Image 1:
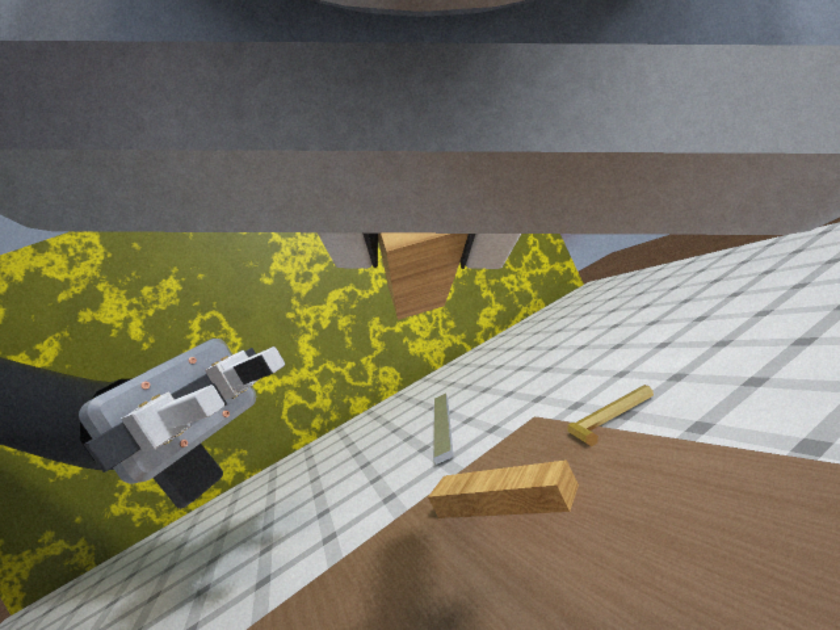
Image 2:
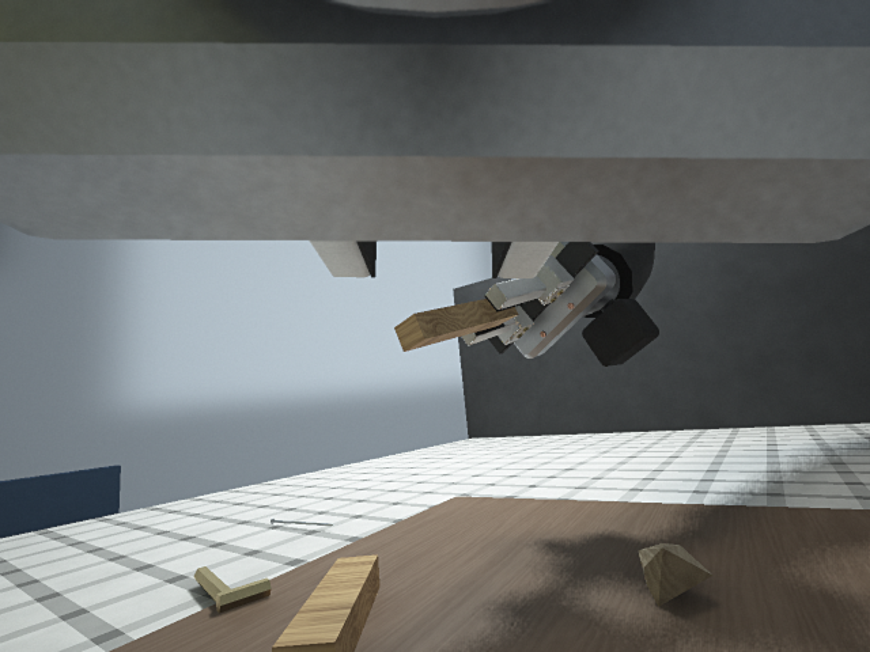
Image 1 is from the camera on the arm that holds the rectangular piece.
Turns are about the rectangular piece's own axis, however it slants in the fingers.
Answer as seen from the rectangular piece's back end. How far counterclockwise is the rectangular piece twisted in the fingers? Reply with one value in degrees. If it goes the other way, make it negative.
17

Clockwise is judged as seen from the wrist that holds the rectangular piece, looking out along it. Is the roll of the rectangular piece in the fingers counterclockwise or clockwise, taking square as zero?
counterclockwise
